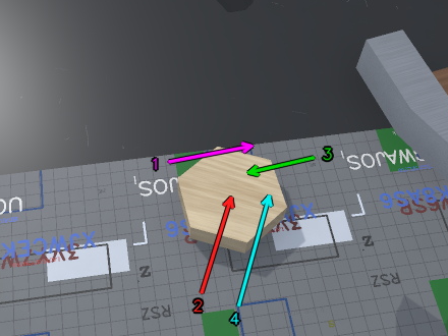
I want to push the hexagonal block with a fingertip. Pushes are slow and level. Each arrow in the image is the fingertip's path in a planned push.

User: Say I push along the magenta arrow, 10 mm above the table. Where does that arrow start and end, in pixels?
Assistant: From (169, 161) to (251, 146)

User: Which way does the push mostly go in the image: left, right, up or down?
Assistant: right

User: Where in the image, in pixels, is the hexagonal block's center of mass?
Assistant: (230, 198)

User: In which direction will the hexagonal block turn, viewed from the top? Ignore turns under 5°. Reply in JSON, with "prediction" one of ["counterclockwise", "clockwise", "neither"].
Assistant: {"prediction": "clockwise"}
